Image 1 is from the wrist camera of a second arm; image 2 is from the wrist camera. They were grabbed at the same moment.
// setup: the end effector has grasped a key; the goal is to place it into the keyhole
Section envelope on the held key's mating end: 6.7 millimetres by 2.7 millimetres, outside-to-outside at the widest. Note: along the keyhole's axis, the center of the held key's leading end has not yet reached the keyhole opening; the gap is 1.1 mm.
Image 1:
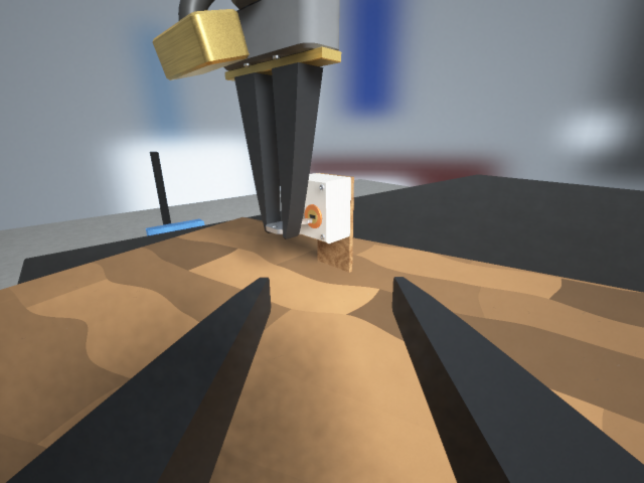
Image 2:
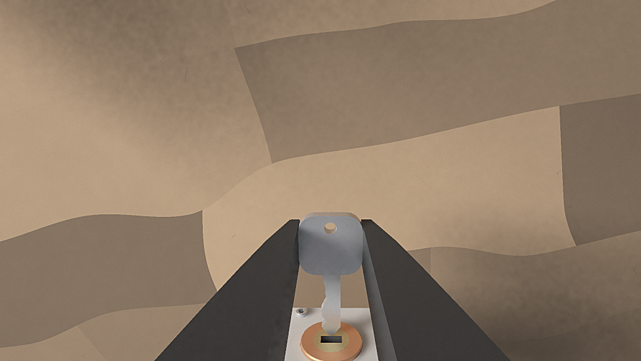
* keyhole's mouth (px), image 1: [312, 216]
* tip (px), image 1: [311, 219]
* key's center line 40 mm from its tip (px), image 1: [275, 228]
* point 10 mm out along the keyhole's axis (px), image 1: [304, 218]
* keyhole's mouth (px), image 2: [331, 339]
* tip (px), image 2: [331, 331]
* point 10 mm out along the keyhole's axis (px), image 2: [331, 314]
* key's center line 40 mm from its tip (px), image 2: [330, 227]
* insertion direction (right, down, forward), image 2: [0.01, 0.97, 0.24]
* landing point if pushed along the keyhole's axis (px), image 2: [331, 334]
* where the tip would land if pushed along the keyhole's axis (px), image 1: [312, 219]

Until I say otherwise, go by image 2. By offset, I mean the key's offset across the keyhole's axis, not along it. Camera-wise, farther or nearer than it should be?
Farther

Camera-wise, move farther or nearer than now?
Nearer

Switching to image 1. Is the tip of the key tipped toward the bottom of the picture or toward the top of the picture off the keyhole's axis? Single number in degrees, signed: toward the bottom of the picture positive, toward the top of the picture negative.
1.2
